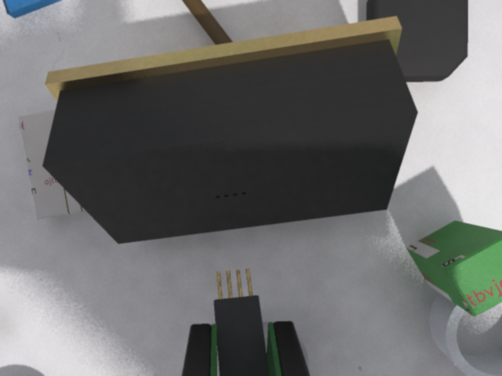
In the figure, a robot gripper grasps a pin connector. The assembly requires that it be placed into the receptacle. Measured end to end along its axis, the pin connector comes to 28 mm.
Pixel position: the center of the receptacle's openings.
(230, 195)
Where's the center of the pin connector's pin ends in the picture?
(232, 270)
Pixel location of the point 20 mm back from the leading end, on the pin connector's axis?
(241, 351)
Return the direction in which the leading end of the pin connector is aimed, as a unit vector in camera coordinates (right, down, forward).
[-0.12, -0.85, 0.51]
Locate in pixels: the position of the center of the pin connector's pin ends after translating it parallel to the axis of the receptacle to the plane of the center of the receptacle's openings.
(228, 195)
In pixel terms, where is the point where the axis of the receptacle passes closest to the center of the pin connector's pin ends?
(235, 270)
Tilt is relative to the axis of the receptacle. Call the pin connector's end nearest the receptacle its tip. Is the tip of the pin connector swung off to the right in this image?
No.
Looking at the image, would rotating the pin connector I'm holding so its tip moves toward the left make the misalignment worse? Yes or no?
Yes
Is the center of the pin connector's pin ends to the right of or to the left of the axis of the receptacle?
Left
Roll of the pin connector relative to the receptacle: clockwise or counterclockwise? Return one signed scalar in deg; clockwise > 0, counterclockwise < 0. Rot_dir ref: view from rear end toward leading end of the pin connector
10.5
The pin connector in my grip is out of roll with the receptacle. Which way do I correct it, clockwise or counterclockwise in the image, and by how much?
Counterclockwise, by 10.5°.
